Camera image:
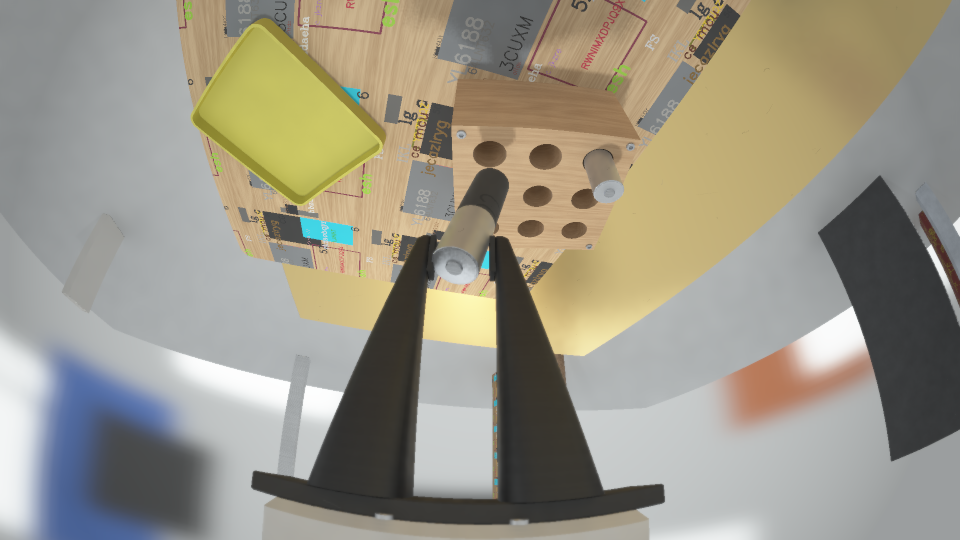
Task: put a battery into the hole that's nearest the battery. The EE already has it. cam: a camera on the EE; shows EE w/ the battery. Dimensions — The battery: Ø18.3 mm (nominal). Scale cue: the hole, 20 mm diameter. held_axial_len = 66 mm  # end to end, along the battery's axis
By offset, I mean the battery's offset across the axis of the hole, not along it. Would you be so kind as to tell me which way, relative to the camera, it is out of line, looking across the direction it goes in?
Toward the camera

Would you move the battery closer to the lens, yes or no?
No

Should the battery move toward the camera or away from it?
away

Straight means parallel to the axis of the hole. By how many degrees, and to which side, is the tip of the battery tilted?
13° to the right

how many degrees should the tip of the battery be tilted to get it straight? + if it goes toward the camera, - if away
+14°
